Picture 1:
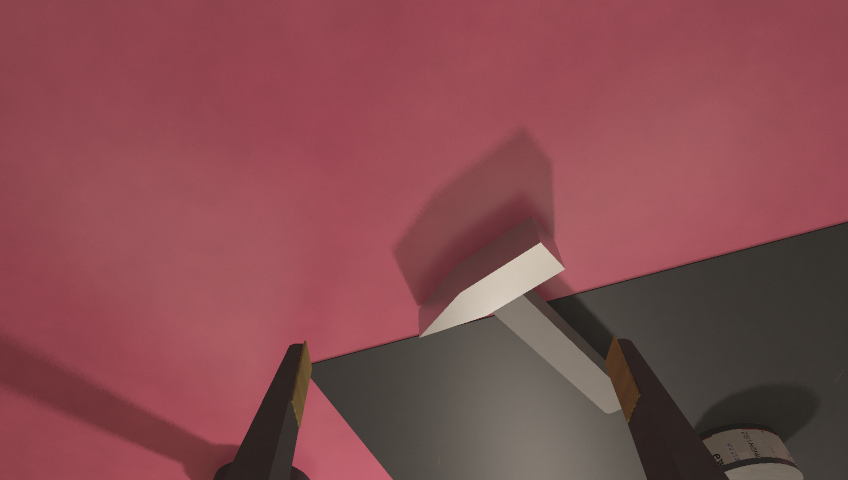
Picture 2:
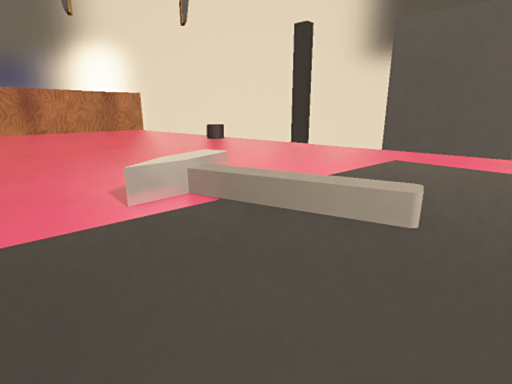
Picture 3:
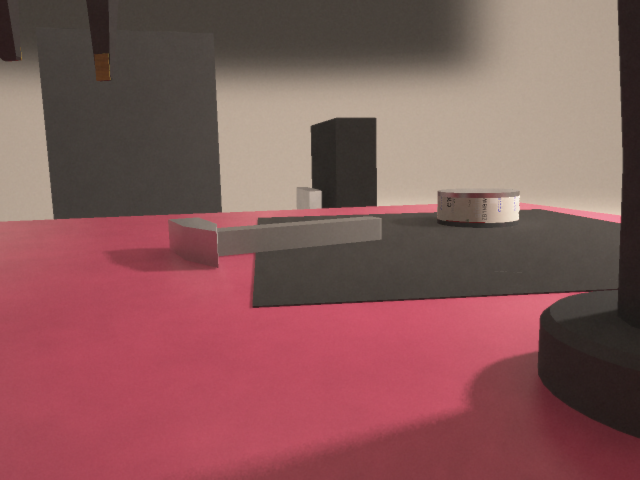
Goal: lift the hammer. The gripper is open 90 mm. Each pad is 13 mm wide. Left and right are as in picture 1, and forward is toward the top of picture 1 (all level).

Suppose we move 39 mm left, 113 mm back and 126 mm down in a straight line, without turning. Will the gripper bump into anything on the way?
Yes
